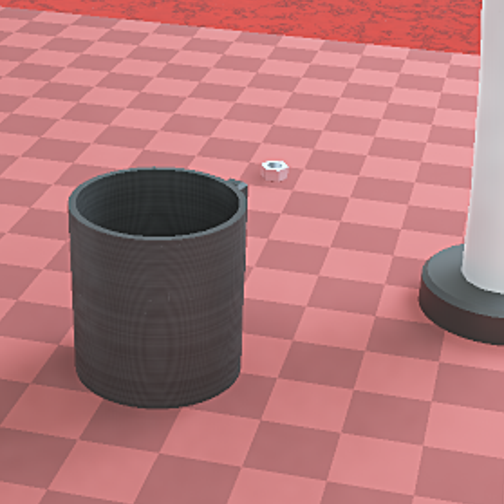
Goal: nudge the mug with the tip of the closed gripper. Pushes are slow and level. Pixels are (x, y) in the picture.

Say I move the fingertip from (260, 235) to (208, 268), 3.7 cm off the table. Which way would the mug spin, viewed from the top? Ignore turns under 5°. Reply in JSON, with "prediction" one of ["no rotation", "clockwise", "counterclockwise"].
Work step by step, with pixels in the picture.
In the picture, it goes mostly left.
The center of mass is at (165, 293).
The push's line passes through the center of mass.
Pushing left, through the center of mass, slides it with almost no turn.
Answer: {"prediction": "no rotation"}
